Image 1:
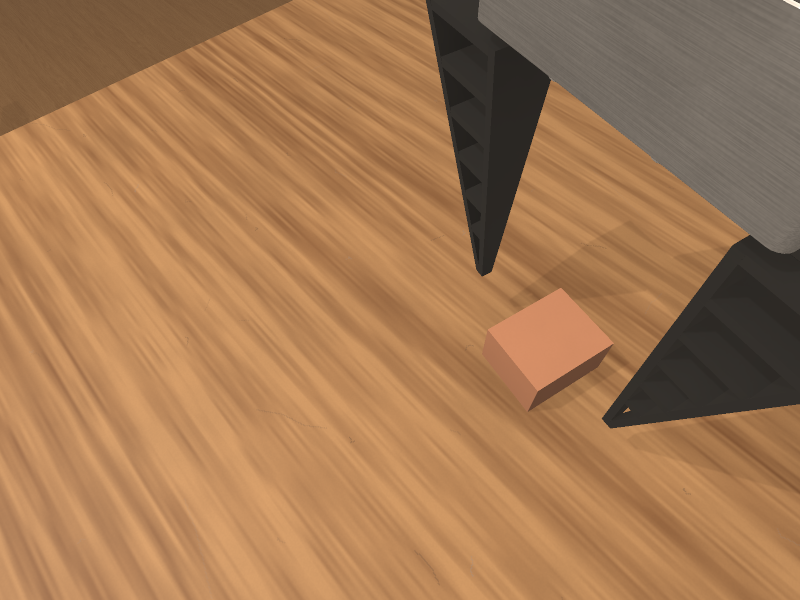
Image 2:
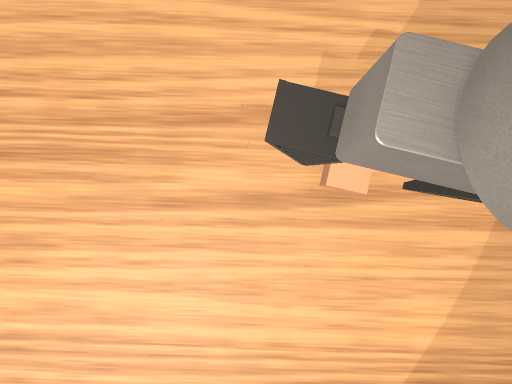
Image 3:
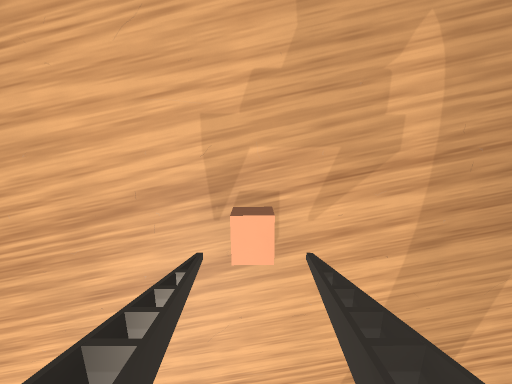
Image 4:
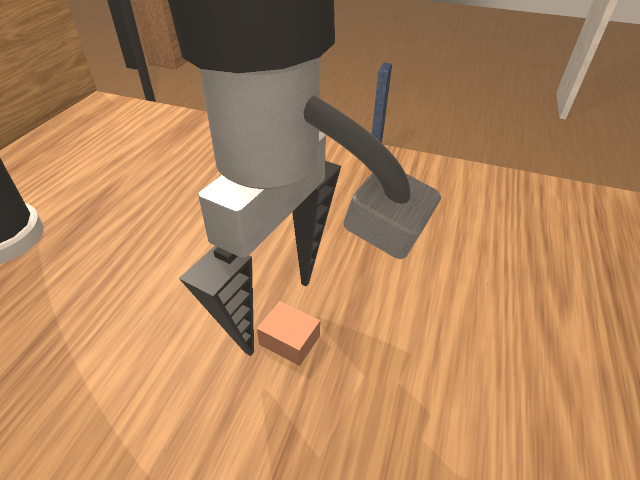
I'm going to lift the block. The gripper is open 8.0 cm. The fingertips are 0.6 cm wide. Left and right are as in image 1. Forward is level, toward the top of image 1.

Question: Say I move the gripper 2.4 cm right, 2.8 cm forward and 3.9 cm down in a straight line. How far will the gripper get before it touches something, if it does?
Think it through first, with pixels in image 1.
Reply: Path of the gripper's tip: (541, 338) to (565, 326)
Height above the table: 3.3 cm to -0.6 cm
After 4.6 cm, a finger hits the table at (630, 396).
Answer: About 4.6 cm
